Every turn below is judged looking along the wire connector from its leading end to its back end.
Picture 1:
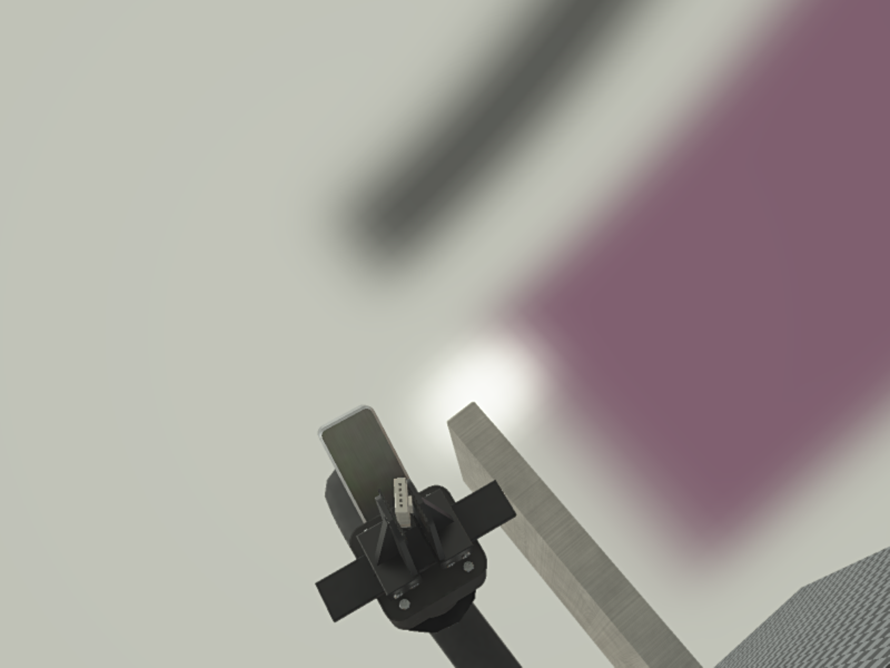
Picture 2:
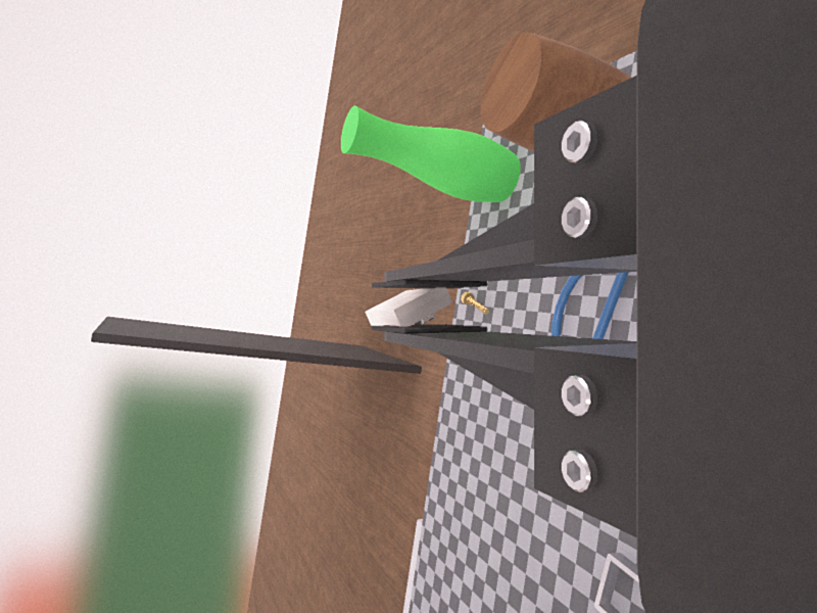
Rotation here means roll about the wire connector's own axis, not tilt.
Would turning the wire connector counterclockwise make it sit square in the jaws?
yes

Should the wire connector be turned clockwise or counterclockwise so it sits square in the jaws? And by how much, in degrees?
counterclockwise, 25.1 degrees

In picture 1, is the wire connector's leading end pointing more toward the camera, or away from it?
toward
